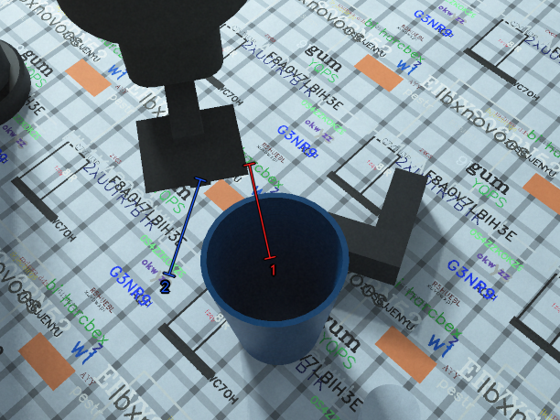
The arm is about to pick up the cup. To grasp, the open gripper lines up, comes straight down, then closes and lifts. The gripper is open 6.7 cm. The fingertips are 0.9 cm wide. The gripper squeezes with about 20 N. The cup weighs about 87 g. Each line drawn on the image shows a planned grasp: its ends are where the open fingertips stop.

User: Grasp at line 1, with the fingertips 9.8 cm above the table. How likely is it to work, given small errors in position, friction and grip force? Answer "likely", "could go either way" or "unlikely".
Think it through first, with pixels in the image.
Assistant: Open fingertips: (249, 164) and (270, 257)
Way in: clear.
The fingers overlap it by 1.4 cm from their tips.
Width at the pads: 0.5 cm
Once gripped, the pads press on it head-on.
Weight: about 87 g
Center of mass: (276, 295), 4.0 cm horizontally from the middle of where it's gripped
The pads can hold that.
Answer: likely
